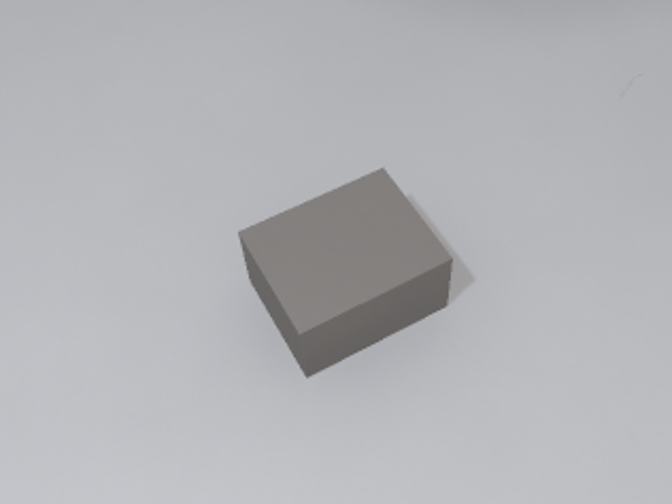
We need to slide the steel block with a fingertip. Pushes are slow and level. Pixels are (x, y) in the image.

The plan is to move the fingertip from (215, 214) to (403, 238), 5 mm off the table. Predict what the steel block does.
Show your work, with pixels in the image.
In the image, it goes mostly right.
The center of mass is at (346, 270). Projected to the push's height, it's at (346, 280).
The push's line passes above the center of mass.
Pushing right, above the center of mass, turns it clockwise.
Answer: It slides, and turns clockwise by about 30° (seen from above).
